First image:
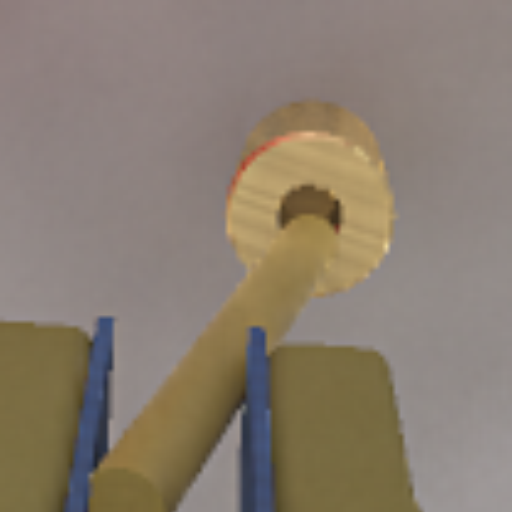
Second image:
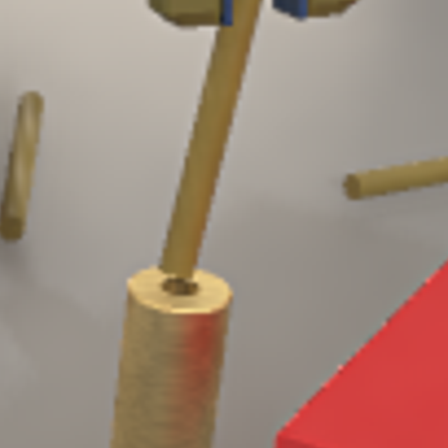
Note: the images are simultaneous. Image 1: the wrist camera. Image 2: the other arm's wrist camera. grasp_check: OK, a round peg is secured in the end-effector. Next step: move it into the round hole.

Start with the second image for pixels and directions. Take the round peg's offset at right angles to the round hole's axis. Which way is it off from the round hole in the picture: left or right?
Left
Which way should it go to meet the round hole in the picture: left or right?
Right
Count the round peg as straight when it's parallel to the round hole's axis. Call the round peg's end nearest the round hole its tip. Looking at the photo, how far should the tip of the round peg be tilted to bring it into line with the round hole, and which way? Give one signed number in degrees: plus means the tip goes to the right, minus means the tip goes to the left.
7°
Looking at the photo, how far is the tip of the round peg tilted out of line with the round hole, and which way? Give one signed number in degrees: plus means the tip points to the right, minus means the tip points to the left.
-7°
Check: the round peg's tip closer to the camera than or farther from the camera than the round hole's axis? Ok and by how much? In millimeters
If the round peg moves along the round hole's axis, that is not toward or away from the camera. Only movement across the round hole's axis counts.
Farther, 1.8 mm
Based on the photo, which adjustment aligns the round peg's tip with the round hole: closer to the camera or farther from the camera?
Closer
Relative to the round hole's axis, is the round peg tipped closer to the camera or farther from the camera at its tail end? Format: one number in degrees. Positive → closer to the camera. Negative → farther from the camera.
-9
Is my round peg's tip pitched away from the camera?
No.
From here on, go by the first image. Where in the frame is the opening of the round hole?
(309, 215)
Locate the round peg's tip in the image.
(309, 243)
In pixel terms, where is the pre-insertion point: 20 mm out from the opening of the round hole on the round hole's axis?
(307, 259)
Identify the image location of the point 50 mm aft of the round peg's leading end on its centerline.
(144, 478)
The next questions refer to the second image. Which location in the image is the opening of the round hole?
(180, 287)
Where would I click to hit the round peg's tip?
(176, 272)
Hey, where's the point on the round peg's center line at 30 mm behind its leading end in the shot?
(232, 43)
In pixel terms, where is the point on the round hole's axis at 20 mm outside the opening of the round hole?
(198, 141)
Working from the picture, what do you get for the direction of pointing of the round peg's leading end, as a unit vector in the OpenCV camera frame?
[-0.17, 0.92, 0.36]
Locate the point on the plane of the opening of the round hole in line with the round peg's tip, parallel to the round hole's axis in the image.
(175, 280)
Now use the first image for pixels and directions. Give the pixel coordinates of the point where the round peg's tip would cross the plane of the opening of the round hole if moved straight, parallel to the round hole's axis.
(309, 240)
